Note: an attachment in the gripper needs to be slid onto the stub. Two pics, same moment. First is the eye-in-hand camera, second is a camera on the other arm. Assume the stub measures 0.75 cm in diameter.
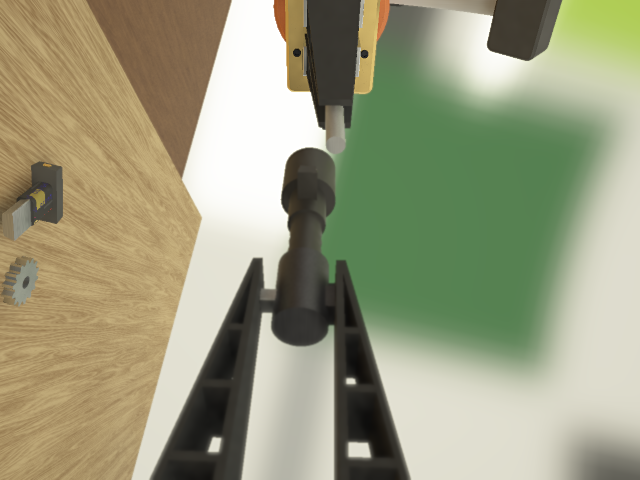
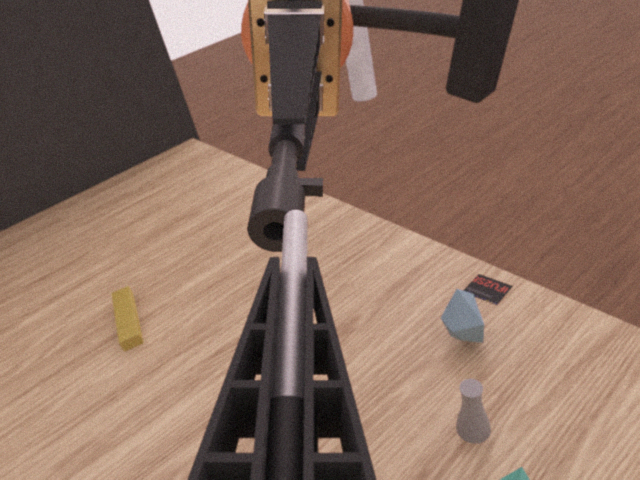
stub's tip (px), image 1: (335,145)
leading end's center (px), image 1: (309,169)
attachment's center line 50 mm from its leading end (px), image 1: (304,254)
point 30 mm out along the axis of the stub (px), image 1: (337,190)
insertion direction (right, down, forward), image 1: [0.02, -0.64, 0.77]
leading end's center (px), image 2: (275,231)
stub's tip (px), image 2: (296,219)
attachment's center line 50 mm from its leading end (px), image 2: (284,156)
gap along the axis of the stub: 5.3 mm
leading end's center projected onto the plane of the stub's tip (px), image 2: (274,241)
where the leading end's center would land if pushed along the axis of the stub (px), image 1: (310,161)
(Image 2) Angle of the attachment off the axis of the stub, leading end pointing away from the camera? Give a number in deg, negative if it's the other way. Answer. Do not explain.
-1
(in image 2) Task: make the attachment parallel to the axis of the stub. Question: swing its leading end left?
no
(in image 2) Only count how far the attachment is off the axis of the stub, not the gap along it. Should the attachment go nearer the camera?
Yes
